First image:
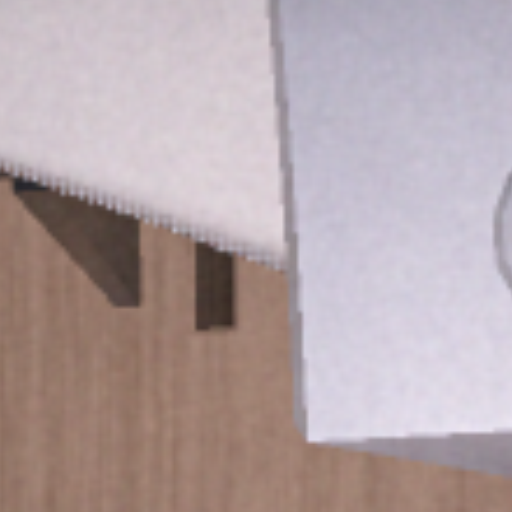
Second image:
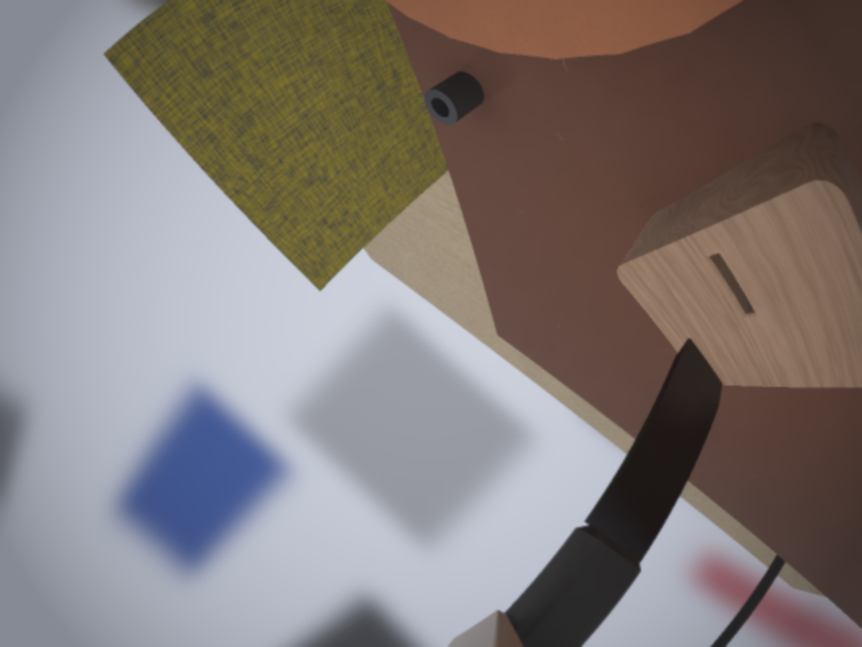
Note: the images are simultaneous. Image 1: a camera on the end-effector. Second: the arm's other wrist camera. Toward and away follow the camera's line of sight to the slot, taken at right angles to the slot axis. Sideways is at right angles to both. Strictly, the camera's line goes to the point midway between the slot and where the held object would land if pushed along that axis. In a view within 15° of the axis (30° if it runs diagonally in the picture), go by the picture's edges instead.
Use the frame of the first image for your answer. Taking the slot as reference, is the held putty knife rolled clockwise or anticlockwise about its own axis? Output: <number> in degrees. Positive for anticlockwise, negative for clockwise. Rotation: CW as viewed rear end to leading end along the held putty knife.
1.9

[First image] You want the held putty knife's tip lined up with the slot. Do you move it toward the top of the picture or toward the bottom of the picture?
Up

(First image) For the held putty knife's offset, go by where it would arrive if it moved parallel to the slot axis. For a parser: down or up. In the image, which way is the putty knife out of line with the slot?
down

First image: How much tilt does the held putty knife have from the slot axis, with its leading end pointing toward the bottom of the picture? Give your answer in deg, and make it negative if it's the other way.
-0.7

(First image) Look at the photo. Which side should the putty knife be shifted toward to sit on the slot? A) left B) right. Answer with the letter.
B

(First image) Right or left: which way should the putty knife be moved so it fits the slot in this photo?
right
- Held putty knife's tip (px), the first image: (131, 197)
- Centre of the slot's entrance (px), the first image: (212, 213)
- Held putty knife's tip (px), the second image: (706, 361)
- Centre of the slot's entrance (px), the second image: (733, 286)
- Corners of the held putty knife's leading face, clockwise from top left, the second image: (687, 338), (690, 337), (722, 383), (719, 383)
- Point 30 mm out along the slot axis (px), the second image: (702, 357)
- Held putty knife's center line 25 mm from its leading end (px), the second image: (677, 432)
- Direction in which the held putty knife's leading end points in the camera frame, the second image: [0.65, -0.71, 0.29]
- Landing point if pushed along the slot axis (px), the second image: (734, 296)
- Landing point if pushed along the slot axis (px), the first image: (196, 249)

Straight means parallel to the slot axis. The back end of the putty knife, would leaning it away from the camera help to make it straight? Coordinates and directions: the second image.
Yes

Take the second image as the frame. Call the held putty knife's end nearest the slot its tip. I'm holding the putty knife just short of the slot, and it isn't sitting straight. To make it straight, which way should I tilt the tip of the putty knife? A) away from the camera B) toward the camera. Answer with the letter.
B

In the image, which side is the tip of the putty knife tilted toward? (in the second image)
Left

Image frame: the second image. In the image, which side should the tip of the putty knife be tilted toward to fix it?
Right
